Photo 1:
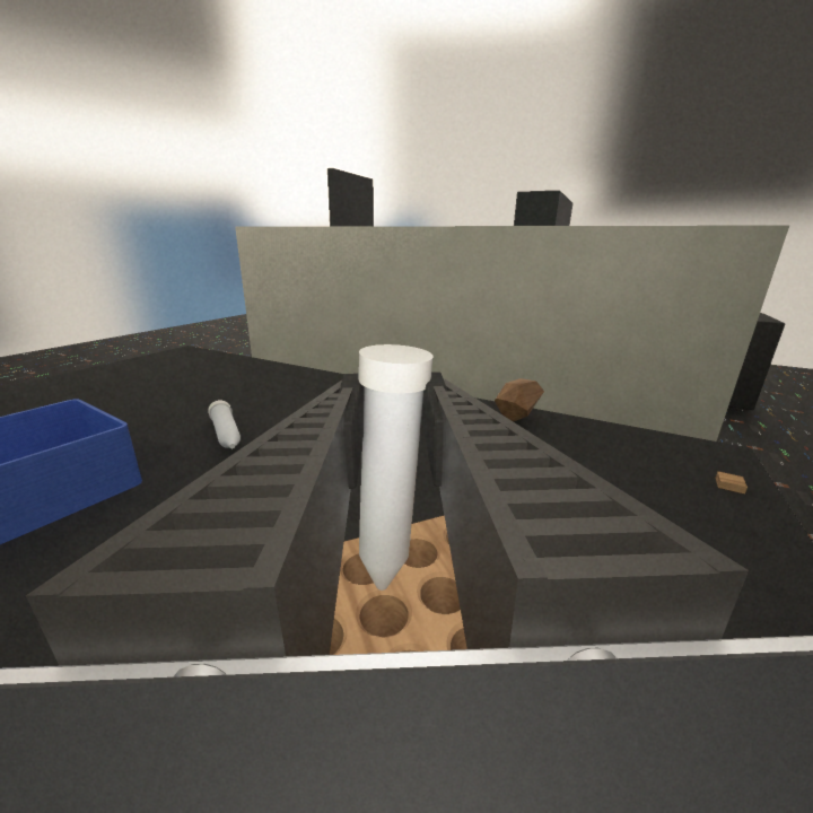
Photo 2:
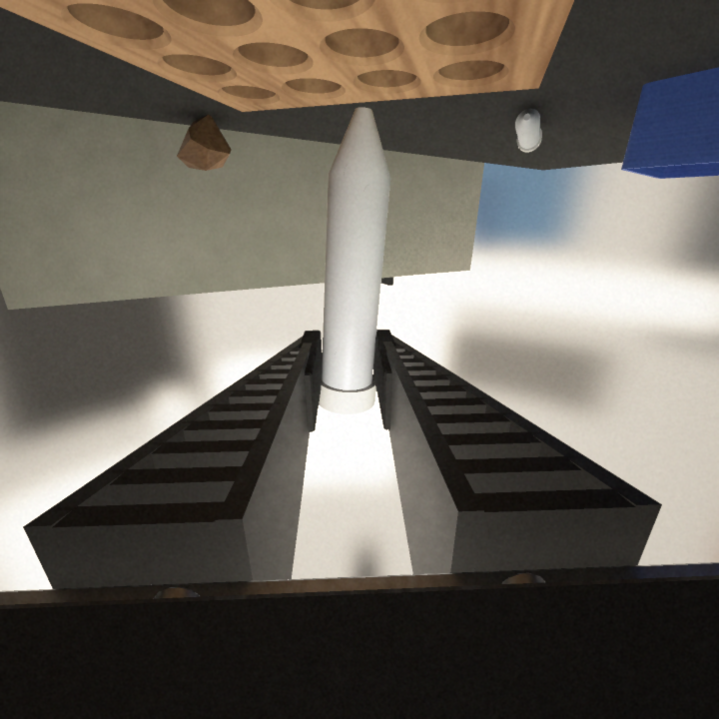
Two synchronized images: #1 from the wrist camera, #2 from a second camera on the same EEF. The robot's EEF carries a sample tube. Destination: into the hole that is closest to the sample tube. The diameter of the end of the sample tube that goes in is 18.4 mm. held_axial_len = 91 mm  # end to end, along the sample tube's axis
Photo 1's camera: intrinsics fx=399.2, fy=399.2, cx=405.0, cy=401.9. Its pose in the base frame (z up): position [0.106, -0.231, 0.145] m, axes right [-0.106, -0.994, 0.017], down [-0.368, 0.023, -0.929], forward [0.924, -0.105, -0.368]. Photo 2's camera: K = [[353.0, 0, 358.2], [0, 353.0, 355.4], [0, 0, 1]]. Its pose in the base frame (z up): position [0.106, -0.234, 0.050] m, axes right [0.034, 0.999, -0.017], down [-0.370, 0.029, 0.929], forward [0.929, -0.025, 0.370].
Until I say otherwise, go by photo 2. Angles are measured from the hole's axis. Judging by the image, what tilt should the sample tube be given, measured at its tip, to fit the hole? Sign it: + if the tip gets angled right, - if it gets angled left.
-3.0°

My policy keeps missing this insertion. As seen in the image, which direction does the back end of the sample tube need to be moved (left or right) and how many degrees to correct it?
Right, 3.0 degrees

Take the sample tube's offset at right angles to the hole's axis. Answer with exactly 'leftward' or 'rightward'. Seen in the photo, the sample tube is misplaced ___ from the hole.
rightward

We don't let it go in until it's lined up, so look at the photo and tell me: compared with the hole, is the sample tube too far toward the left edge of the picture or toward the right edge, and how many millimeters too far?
Toward the right edge, 0.8 mm

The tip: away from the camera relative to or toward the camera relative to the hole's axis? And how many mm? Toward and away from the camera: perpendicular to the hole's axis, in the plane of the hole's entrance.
Away, 0.4 mm

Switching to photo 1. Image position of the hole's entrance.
(384, 611)

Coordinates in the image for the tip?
(381, 585)

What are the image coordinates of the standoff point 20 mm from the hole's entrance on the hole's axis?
(384, 572)

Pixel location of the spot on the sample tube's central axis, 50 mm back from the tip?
(388, 472)

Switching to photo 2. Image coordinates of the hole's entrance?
(361, 49)

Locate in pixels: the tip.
(363, 109)

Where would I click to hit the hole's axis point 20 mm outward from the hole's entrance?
(360, 137)

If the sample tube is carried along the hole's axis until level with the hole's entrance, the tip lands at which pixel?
(364, 49)

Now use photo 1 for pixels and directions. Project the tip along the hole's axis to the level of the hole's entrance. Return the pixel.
(382, 611)

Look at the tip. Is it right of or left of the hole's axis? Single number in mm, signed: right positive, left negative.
-0.8

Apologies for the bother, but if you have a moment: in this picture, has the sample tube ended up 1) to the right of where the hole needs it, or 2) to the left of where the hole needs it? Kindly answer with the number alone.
2
